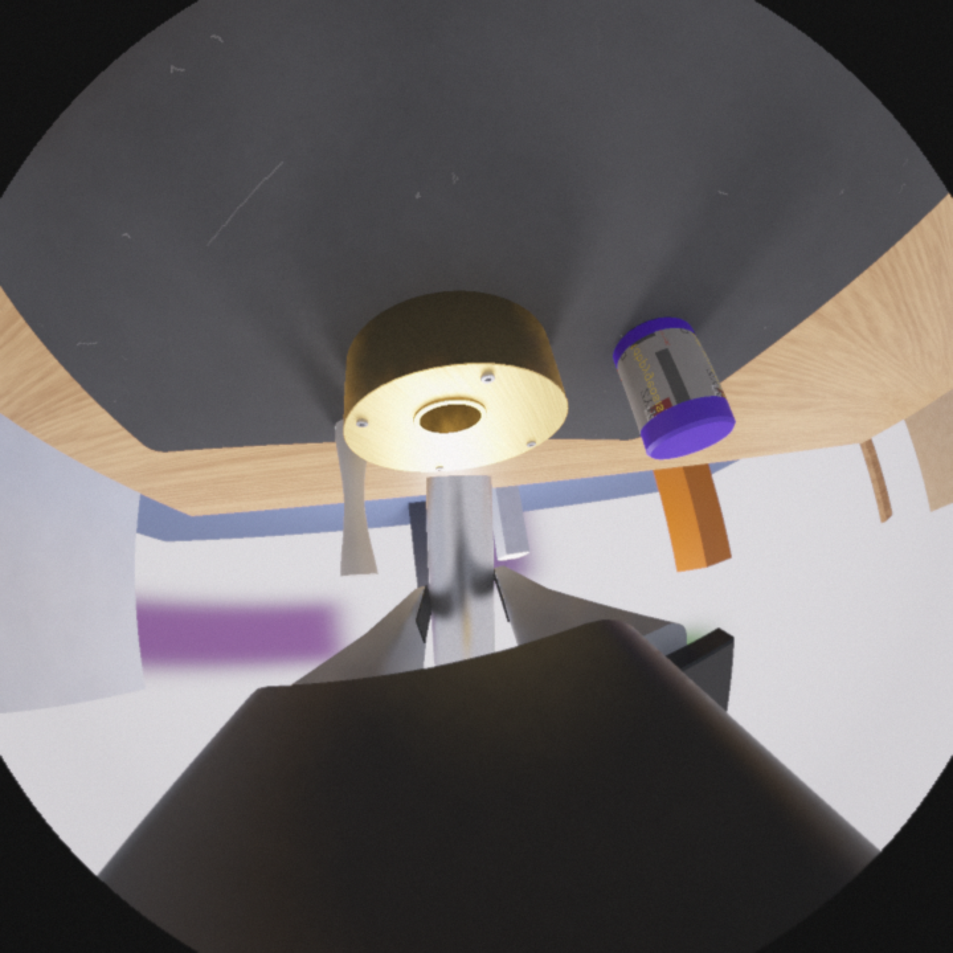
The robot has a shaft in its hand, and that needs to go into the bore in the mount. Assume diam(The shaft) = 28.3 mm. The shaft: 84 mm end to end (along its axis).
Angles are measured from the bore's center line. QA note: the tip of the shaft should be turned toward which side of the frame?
Left
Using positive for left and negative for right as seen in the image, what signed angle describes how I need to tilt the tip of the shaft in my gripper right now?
6°
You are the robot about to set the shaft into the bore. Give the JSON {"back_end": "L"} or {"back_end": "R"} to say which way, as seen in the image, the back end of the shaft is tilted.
{"back_end": "L"}
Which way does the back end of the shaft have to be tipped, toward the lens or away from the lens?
Toward the lens
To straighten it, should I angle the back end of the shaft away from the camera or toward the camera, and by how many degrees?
Toward the camera, 15 degrees
